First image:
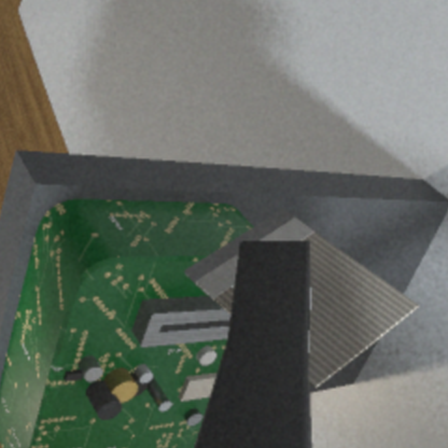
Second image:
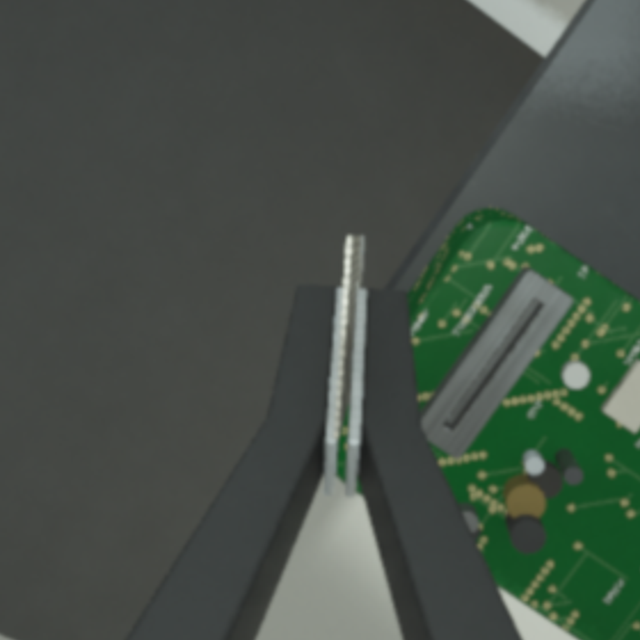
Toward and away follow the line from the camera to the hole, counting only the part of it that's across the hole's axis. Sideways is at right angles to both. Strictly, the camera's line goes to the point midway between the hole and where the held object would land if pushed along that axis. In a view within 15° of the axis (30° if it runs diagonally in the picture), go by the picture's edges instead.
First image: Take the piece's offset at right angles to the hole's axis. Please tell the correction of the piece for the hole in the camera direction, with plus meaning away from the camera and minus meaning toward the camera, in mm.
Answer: +20 mm

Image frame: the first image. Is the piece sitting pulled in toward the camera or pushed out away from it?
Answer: Pulled in toward the camera, 20 mm.

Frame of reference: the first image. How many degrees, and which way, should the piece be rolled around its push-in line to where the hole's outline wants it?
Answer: 31° clockwise.

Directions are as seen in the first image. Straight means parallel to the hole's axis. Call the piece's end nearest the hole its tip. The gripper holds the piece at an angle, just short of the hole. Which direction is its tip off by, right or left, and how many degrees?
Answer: Left, 8 degrees

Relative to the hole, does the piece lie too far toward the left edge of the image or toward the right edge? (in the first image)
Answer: It lies too far toward the right edge.

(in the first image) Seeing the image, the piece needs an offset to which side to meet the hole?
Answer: The left

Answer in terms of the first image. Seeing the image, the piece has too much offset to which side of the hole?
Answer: The right
